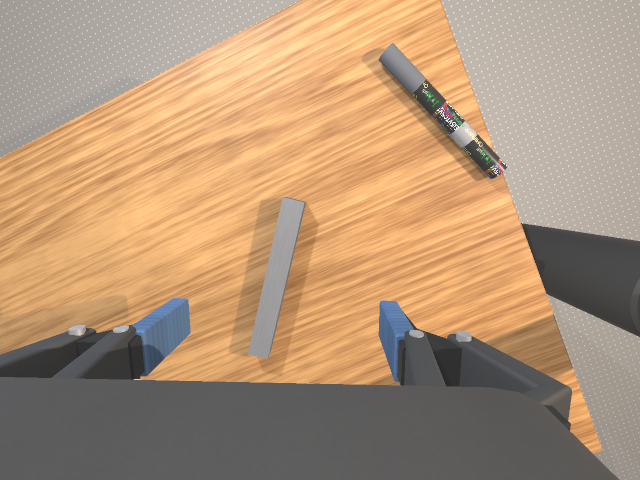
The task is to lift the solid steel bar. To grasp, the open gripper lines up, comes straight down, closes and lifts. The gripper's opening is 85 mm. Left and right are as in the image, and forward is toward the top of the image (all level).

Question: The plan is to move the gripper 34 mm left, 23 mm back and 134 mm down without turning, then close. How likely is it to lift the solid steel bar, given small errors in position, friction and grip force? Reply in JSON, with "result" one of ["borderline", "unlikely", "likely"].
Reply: {"result": "borderline"}

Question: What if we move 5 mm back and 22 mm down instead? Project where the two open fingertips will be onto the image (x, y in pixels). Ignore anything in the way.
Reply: (209, 308) and (372, 310)

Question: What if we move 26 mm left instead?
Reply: (133, 315) and (319, 317)

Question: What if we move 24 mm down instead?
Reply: (211, 297) and (371, 299)

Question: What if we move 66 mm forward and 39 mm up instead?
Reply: (113, 153) and (408, 152)
